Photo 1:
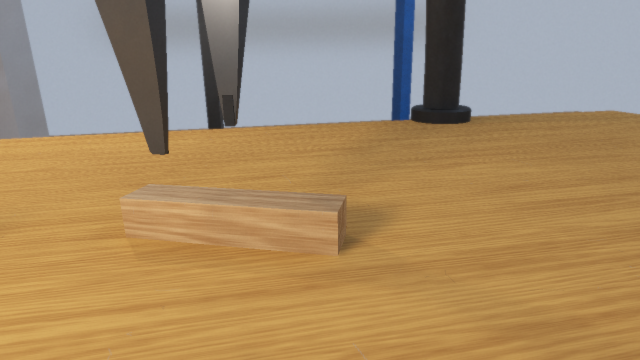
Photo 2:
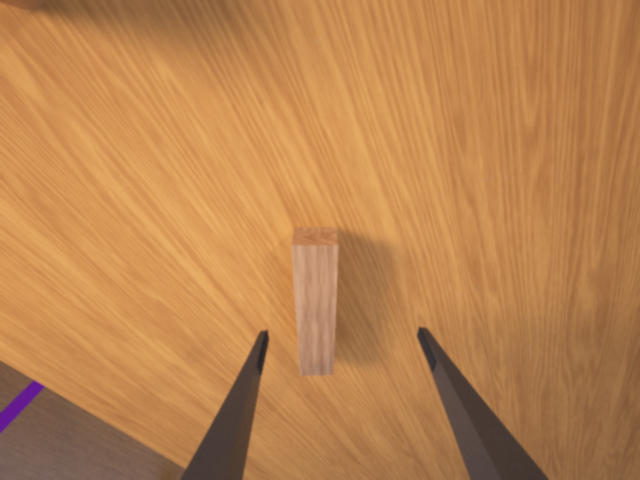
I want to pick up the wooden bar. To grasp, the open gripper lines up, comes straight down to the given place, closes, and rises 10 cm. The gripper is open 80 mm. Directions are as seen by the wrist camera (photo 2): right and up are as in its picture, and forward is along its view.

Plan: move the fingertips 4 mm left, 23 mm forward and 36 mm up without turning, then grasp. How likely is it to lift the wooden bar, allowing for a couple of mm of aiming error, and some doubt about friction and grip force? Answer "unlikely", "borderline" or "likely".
likely

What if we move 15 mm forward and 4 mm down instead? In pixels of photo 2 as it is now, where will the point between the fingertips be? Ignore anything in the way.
[340, 330]

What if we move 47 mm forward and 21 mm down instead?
[336, 337]
